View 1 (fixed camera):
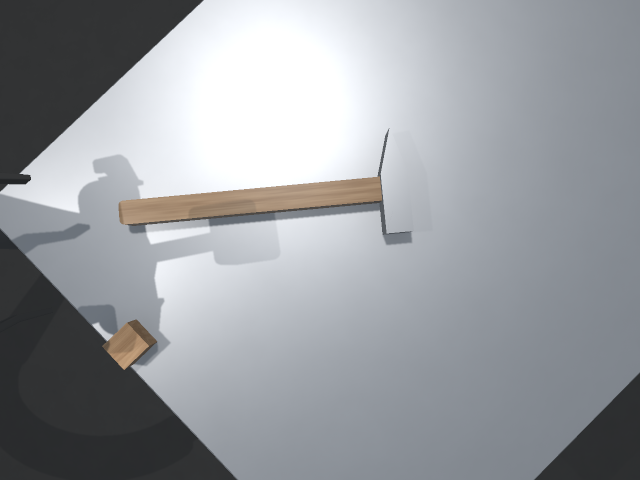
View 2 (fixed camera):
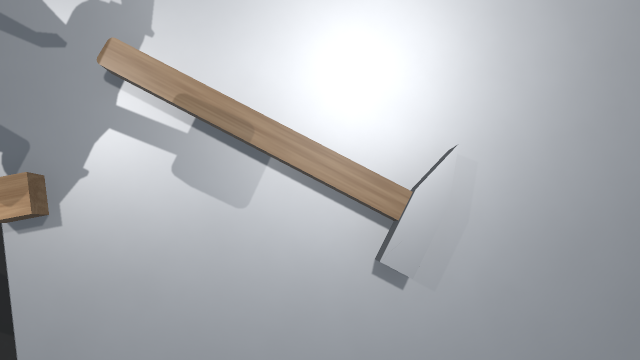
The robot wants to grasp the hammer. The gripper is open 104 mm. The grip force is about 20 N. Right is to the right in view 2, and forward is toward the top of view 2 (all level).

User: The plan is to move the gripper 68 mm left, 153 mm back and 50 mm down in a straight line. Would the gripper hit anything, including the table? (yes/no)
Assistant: no
